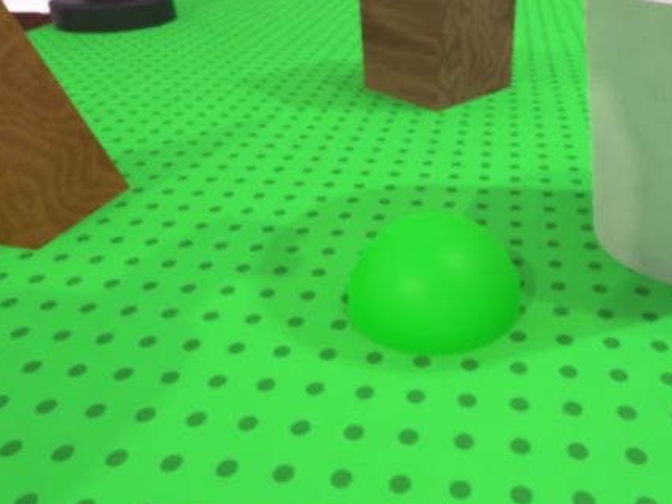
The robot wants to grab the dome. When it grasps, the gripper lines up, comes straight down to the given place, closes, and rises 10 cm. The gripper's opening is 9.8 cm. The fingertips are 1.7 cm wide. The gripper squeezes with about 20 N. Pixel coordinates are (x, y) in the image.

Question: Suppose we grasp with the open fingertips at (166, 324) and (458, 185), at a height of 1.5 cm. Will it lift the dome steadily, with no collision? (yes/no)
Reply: no
